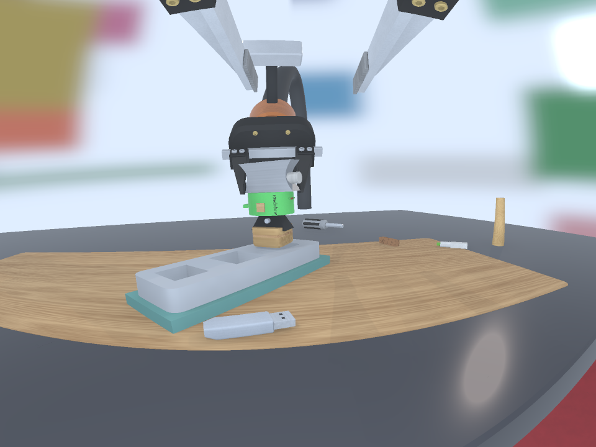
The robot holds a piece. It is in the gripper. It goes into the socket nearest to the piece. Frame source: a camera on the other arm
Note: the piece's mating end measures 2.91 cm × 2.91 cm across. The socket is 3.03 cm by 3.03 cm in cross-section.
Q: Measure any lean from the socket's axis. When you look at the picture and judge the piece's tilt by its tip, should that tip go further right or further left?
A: The tip should go further left.

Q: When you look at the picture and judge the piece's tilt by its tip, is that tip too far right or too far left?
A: The tip is too far right.

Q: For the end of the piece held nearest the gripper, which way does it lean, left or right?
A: left

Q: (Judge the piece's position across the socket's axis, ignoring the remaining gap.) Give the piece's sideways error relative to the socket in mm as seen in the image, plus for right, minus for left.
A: -4.2 mm
